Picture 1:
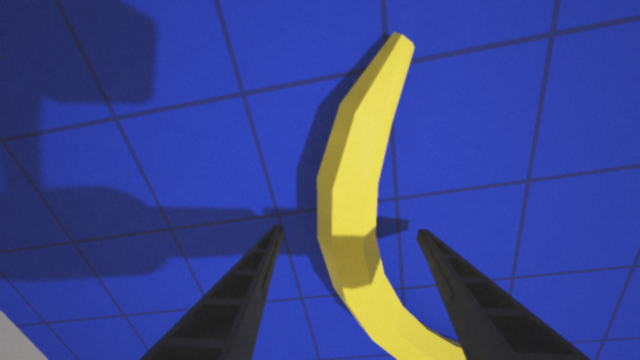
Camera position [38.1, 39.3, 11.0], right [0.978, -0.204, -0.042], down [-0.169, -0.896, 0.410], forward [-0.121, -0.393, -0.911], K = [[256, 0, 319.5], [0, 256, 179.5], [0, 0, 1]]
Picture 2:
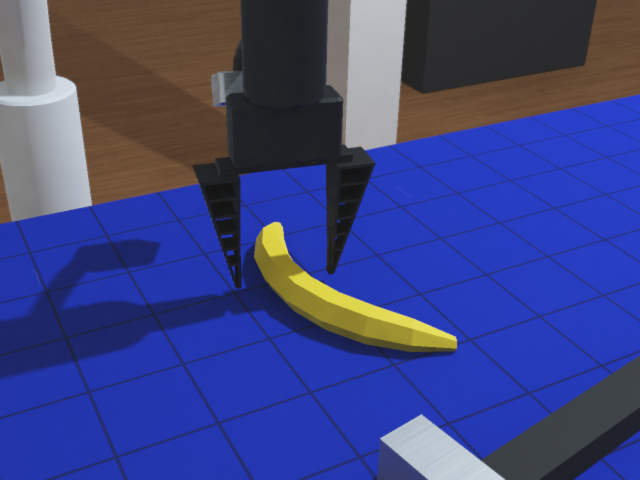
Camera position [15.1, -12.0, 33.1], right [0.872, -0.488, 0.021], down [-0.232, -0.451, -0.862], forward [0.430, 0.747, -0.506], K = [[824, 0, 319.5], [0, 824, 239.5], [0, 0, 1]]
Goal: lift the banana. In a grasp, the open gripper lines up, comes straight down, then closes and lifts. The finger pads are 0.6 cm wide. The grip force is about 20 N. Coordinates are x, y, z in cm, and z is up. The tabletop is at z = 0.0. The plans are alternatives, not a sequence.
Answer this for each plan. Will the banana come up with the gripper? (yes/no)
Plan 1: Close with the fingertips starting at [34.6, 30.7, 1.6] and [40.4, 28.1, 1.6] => no
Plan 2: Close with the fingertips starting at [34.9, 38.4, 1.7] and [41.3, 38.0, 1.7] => no
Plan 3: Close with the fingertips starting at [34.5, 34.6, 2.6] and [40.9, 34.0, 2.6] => no
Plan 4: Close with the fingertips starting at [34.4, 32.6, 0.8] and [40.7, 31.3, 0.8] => yes
